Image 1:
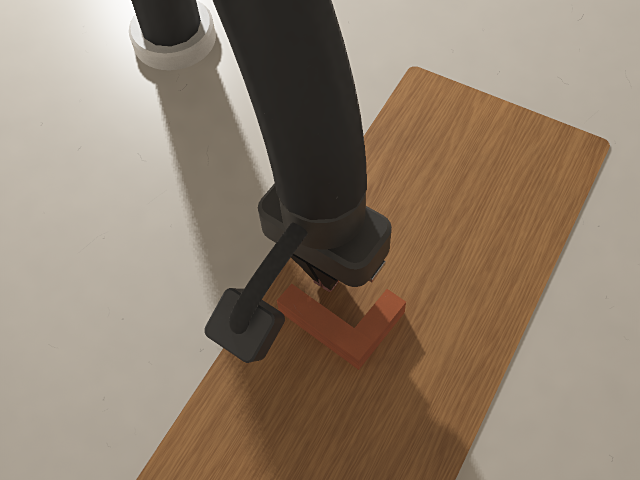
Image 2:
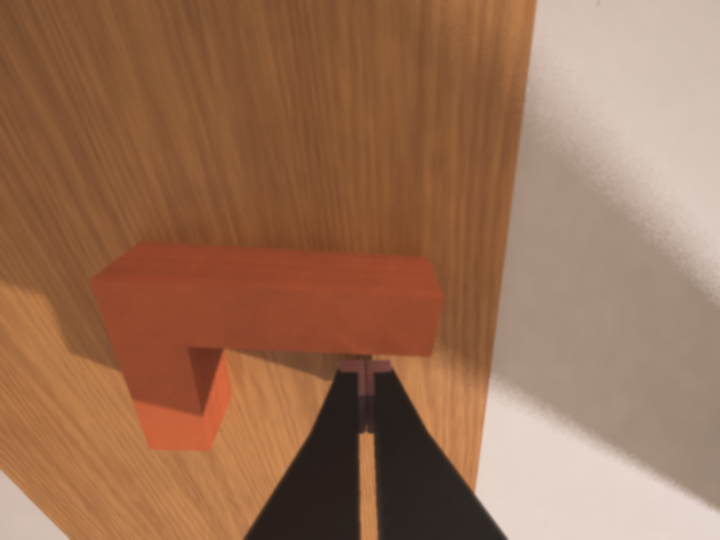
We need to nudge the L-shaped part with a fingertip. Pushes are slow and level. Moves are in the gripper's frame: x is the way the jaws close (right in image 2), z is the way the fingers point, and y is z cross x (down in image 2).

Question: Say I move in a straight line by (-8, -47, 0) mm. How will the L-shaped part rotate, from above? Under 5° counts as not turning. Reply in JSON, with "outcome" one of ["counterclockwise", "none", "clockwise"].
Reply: {"outcome": "counterclockwise"}

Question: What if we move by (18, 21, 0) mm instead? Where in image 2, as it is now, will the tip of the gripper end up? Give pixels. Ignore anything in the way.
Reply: (411, 418)

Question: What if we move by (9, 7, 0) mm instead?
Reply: (390, 392)

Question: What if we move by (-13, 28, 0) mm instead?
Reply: (332, 431)
